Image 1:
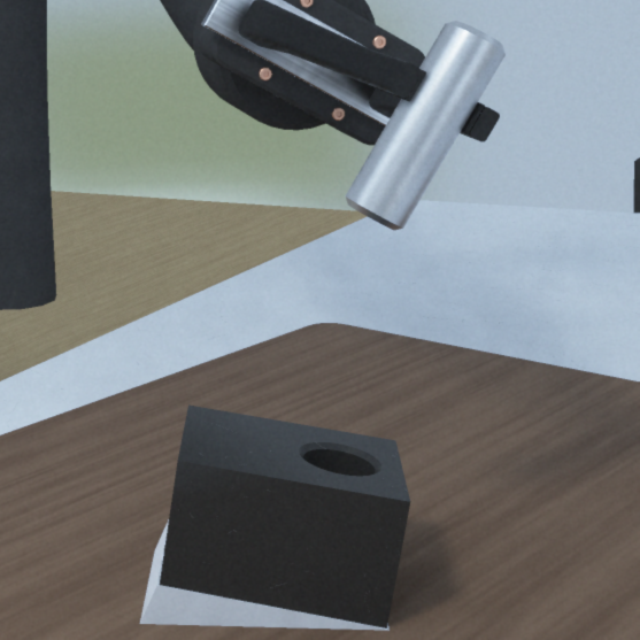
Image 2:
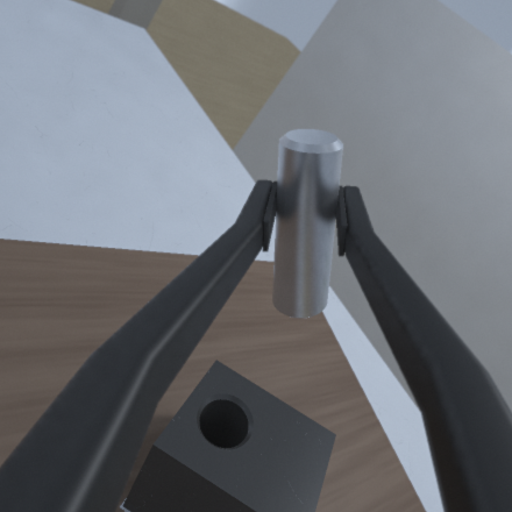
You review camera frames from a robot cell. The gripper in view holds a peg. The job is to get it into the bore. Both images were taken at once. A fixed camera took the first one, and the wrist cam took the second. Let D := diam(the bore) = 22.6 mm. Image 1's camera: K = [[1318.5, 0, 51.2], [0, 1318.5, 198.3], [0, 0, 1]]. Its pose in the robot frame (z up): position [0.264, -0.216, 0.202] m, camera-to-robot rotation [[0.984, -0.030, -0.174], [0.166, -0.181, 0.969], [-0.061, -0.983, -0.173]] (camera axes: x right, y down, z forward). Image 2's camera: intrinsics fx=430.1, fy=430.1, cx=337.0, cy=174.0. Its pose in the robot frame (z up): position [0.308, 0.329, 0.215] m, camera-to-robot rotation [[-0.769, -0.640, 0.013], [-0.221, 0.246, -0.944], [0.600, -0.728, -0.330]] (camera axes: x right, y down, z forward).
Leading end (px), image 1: (371, 217)
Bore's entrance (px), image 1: (340, 458)
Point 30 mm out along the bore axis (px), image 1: (355, 368)
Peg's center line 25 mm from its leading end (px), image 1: (412, 146)
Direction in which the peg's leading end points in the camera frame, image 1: [-0.47, 0.87, 0.14]
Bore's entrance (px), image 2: (225, 420)
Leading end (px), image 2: (299, 303)
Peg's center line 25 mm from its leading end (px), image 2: (304, 244)
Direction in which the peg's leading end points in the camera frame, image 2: [-0.09, 0.92, 0.37]
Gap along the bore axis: 76.7 mm
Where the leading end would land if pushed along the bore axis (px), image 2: (223, 436)
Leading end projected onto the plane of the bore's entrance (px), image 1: (331, 449)

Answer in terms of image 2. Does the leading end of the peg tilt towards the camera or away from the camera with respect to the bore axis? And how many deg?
6° away

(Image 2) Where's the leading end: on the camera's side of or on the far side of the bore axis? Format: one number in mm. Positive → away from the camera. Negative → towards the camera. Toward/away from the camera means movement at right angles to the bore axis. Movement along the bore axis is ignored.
-7.0

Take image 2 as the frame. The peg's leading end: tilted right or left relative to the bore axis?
Right

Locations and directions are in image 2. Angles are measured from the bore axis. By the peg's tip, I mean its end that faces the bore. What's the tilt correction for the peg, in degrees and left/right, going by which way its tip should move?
21° left
